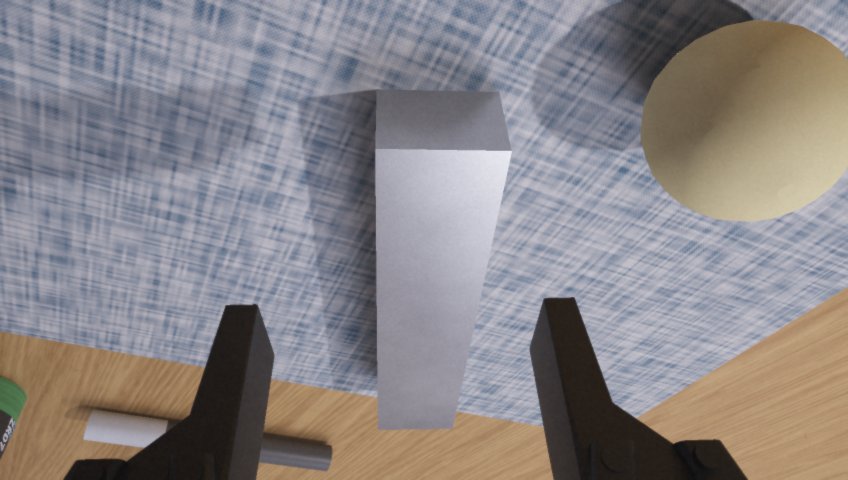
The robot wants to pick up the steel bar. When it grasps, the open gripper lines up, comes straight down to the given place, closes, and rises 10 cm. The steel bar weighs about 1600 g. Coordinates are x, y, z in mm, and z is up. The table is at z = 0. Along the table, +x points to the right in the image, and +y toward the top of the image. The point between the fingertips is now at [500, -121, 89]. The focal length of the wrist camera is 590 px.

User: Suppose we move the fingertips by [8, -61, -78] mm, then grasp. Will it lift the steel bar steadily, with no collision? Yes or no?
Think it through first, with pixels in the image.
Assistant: Open fingertips: [350, 242] and [500, 239]
Their height above the table: 10 mm
Way in: clear.
The fingers overlap it by 18 mm from their tips.
Width at the pads: 38 mm
Once gripped, the pads press on it head-on.
Weight: about 1600 g
Center of mass: [424, 301], 33 mm horizontally from the middle of where it's gripped
That's more twist than the pads can resist.
Answer: No

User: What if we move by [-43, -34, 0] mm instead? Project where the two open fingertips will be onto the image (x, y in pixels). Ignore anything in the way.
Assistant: [118, 413] and [345, 406]
